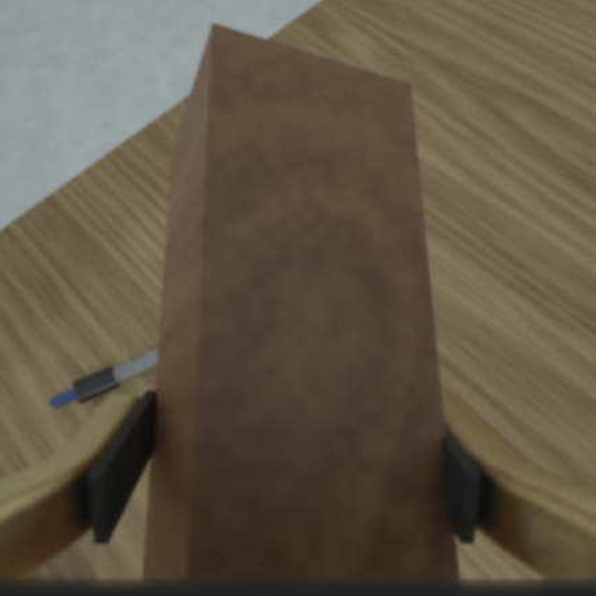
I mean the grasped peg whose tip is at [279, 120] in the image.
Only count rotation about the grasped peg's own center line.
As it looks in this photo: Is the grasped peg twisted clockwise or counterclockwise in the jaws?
clockwise

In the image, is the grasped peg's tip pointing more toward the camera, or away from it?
away

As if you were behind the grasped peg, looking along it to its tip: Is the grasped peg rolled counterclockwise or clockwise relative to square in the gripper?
clockwise
